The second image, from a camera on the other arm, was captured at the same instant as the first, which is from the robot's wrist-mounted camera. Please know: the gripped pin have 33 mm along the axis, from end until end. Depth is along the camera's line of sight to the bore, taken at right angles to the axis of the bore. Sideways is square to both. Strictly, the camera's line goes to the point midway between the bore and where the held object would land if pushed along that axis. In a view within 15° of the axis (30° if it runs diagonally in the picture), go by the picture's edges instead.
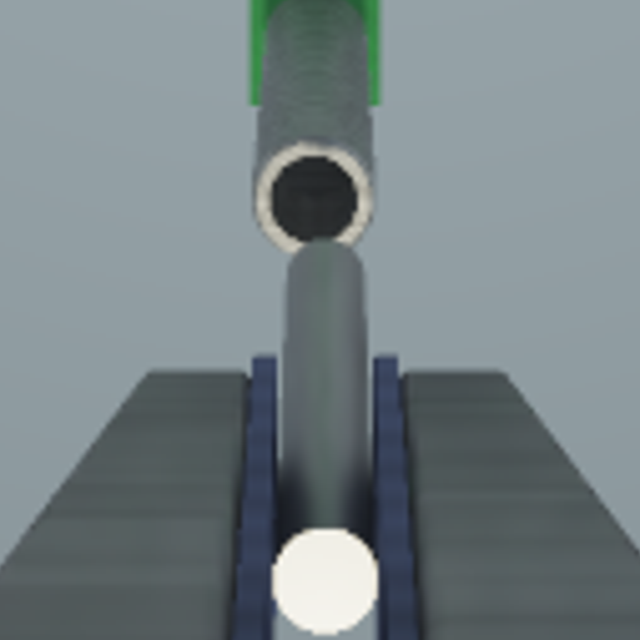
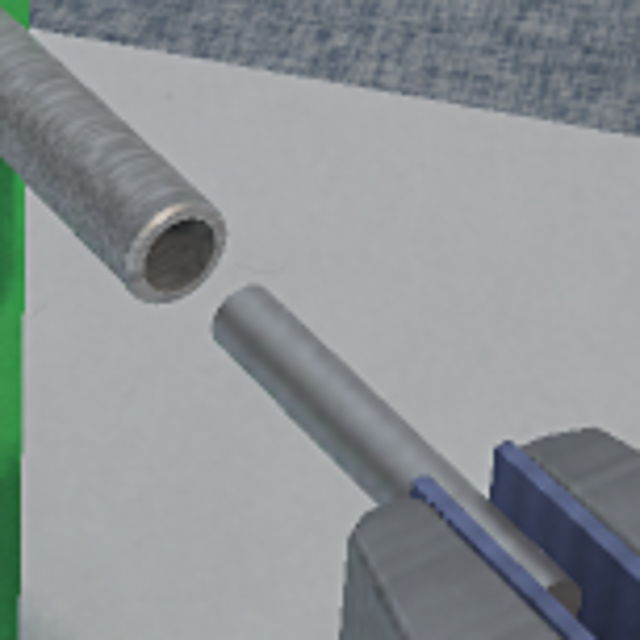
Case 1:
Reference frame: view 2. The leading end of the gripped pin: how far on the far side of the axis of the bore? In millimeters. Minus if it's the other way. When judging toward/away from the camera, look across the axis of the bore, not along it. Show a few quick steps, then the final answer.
View 2: leading end at (242, 316), bore at (179, 255)
View 1: leading end at (325, 277), bore at (313, 199)
Let g be the gap along the axis, d the offset away from view 2's camera, and s the offset downward in view 2
s ≈ 0.0 mm
In view 2 it looks 6.0 mm out along the axis: 0.74 g + 0.67 d = 6.0
In view 1 it looks 4.6 mm out along the axis: 0.38 g - 0.73 d - 0.57 s = 4.6
Solving: g = 9.4 mm, d = -1.4 mm
Answer: -1.4
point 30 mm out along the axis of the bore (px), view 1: (310, 427)
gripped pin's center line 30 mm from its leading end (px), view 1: (325, 549)
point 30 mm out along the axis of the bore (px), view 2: (433, 504)
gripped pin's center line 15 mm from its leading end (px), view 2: (371, 442)
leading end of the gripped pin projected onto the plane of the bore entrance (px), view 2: (170, 245)
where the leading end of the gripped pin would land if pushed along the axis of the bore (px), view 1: (325, 216)
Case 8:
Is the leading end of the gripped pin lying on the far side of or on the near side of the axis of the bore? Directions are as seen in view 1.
far side
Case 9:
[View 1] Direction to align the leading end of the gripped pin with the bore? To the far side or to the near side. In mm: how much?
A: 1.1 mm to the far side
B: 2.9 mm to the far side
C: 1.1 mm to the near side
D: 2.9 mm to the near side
C
